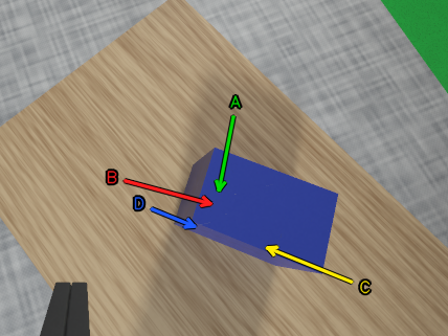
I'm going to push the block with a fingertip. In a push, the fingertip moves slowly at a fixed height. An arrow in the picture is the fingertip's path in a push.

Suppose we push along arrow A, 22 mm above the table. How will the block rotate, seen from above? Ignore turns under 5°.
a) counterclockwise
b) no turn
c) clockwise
a
